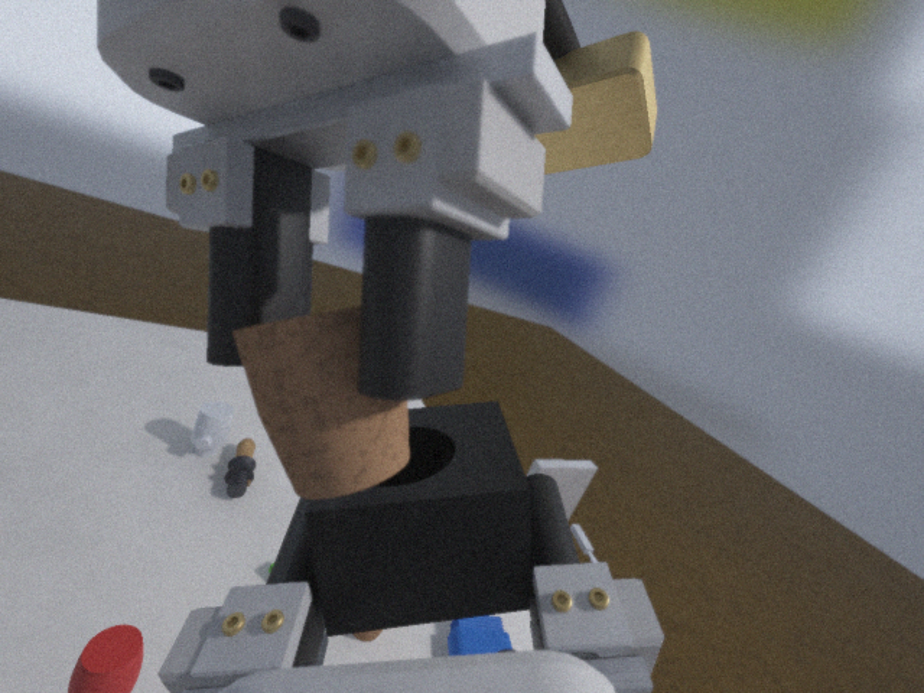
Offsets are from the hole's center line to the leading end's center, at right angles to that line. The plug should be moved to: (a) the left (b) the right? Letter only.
b

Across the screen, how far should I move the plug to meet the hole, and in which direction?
10.9 mm to the right

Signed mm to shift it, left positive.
-10.9 mm

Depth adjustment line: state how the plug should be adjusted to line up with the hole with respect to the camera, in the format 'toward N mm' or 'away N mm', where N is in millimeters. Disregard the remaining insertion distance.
away 20.1 mm

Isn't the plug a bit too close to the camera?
Yes

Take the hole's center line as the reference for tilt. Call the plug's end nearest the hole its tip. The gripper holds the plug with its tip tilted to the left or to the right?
The tip is tilted to the right.

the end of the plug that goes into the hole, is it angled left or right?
right

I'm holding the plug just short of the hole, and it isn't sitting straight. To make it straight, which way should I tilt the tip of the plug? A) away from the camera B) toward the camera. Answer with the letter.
A

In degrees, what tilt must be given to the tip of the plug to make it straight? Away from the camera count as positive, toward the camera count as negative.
+12°

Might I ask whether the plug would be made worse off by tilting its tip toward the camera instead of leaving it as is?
Yes
